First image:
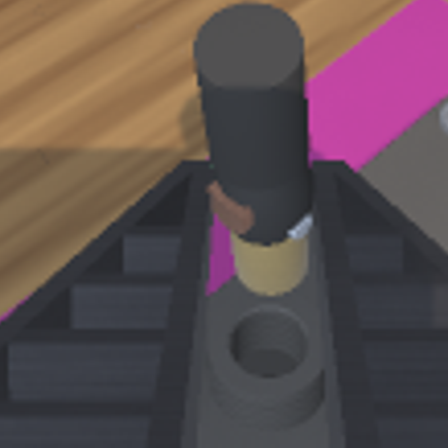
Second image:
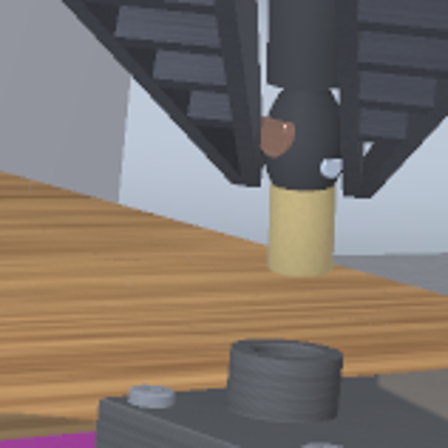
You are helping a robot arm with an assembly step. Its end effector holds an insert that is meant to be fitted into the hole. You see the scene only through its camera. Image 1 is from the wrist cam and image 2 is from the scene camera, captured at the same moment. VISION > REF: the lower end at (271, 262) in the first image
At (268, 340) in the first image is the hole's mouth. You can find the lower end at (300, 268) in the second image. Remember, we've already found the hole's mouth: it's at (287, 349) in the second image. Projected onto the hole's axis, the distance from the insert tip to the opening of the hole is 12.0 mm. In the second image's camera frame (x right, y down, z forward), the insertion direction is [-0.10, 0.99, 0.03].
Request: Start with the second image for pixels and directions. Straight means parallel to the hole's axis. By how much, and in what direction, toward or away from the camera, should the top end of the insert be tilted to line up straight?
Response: 7° away from the camera
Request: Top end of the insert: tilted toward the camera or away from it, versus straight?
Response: Toward
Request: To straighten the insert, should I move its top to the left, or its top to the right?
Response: Top to the right
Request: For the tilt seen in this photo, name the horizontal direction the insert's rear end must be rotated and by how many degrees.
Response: Right, 4°
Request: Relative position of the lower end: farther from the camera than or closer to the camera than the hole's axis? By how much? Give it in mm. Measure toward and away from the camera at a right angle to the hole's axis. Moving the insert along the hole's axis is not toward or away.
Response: 4 mm farther
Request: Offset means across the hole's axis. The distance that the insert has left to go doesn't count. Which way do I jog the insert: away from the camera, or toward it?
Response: toward
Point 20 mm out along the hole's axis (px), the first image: (269, 254)
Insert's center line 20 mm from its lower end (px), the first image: (263, 185)
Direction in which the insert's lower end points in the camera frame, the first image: [0.06, 0.68, 0.73]
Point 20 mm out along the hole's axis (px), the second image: (300, 219)
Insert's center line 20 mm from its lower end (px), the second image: (304, 141)
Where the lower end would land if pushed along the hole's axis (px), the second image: (292, 345)
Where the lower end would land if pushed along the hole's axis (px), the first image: (271, 313)
